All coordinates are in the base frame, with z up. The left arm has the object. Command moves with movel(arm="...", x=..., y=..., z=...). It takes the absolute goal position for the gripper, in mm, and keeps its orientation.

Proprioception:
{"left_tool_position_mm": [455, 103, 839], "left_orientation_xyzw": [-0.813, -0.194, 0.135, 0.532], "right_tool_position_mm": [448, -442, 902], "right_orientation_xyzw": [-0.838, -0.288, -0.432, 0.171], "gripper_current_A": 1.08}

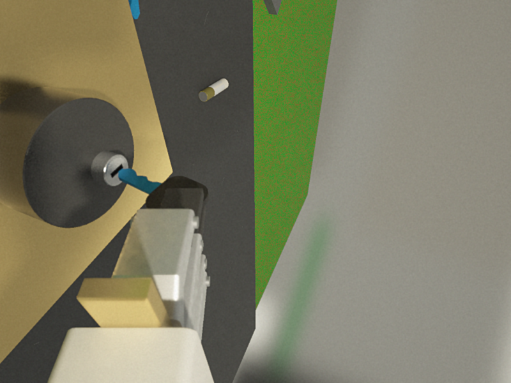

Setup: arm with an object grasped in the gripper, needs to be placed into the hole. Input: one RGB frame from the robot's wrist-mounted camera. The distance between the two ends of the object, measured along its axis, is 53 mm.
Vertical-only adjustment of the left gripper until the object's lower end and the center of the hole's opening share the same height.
movel(arm="left", x=455, y=103, z=836)

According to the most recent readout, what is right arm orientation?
[-0.838, -0.288, -0.432, 0.171]

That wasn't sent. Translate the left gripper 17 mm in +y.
movel(arm="left", x=455, y=120, z=839)
